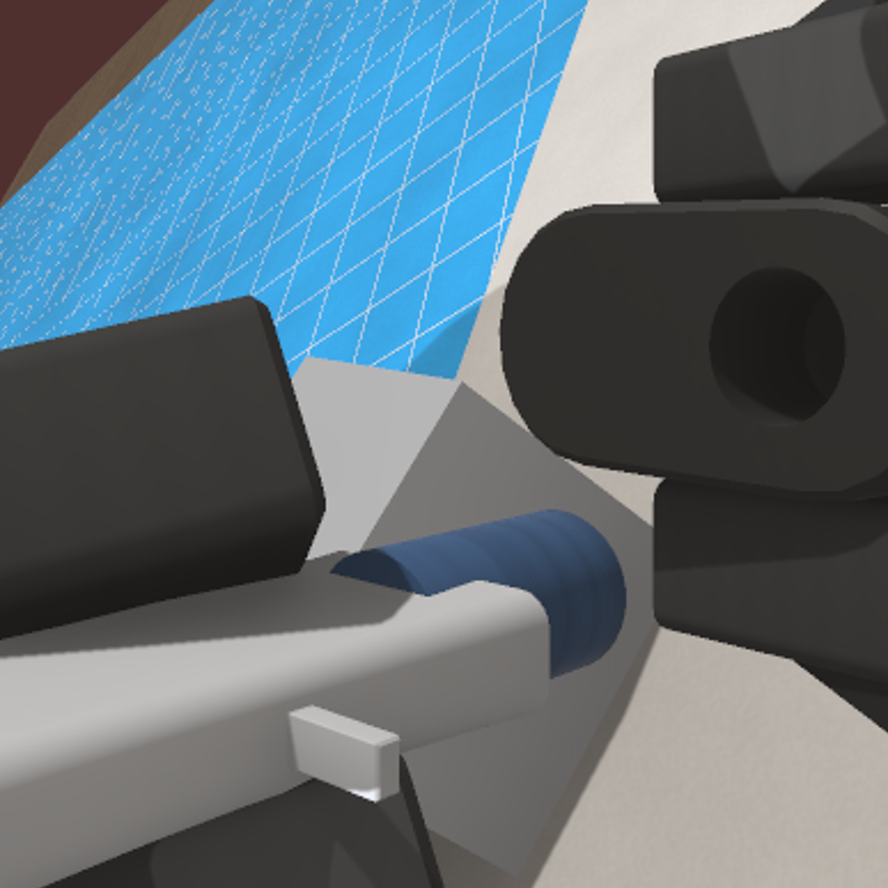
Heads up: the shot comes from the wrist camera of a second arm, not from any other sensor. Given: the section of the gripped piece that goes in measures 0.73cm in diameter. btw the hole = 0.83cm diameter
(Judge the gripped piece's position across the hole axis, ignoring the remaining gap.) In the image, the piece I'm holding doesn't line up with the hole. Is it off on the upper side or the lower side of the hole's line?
lower

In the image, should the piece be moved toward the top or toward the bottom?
Top

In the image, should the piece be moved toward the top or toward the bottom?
Top

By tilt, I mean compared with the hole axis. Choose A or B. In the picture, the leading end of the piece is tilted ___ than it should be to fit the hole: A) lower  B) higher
B

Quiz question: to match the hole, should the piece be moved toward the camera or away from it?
Toward it

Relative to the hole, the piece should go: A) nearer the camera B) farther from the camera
A

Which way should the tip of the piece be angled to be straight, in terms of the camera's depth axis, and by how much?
Toward the camera, 5°
